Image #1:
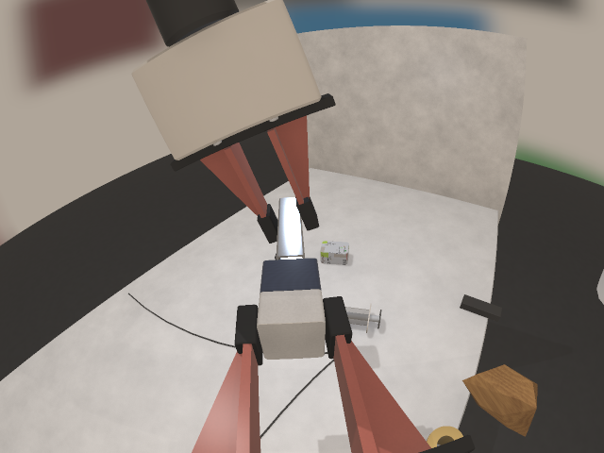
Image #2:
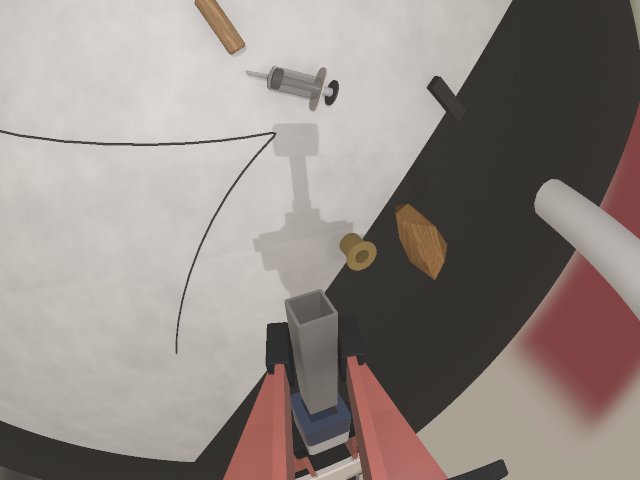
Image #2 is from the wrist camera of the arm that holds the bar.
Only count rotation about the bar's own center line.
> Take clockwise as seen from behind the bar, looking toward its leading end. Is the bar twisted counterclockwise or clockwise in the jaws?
Counterclockwise
